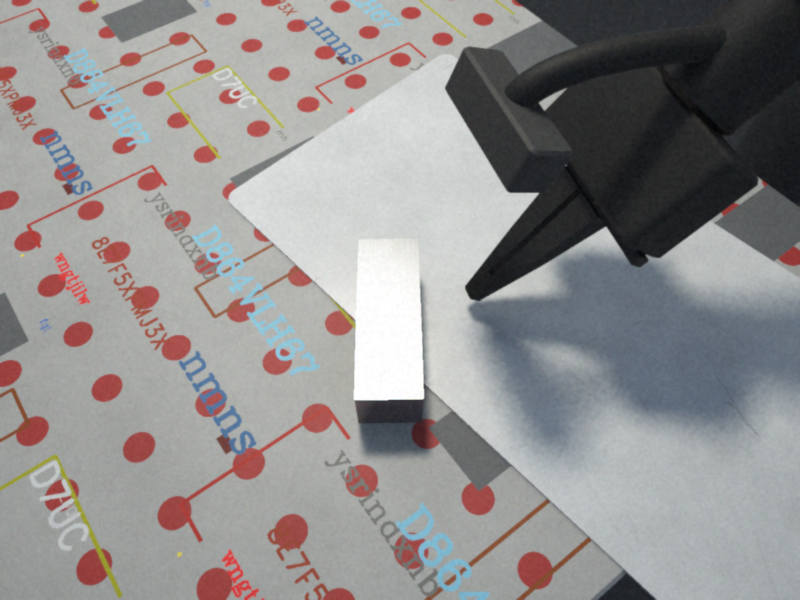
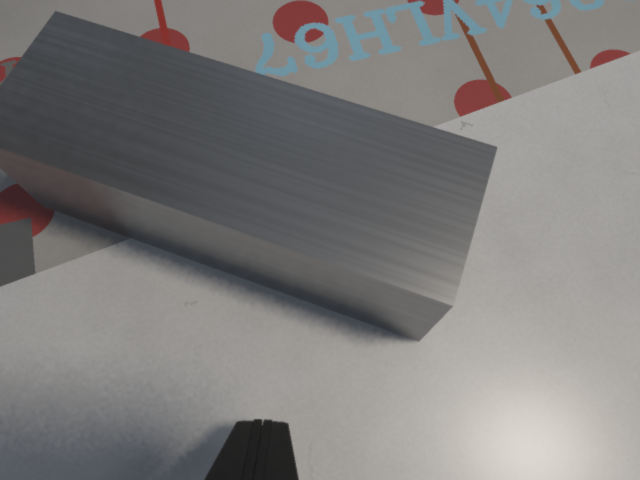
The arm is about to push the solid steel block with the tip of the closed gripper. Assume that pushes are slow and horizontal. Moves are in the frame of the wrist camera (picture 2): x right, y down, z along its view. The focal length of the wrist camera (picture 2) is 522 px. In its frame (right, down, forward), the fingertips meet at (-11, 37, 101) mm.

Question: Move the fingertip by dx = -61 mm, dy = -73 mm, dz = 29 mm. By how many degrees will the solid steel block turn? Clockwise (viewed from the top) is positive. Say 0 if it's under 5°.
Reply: 18
